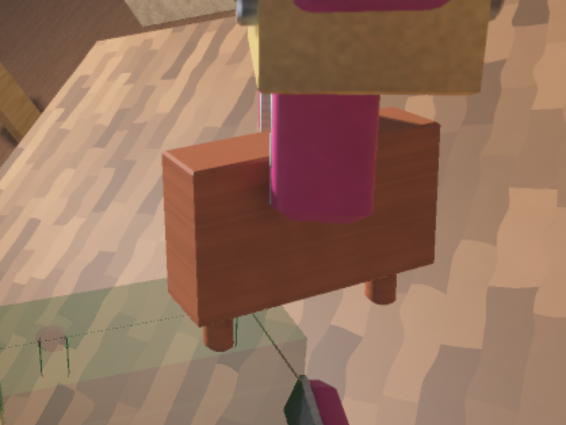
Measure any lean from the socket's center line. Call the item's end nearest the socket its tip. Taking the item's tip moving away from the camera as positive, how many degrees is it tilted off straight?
-6°

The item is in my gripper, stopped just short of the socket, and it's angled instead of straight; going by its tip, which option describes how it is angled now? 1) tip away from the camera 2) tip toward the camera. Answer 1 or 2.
2

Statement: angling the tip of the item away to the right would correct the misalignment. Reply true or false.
false

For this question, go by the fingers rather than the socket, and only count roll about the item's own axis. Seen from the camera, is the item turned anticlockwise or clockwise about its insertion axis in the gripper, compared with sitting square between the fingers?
Anticlockwise

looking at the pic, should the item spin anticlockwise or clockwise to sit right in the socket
clockwise

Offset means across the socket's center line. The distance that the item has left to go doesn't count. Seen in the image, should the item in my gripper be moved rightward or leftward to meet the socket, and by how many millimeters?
Leftward, 24 mm

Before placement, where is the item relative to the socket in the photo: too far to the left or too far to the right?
It's too far to the right.
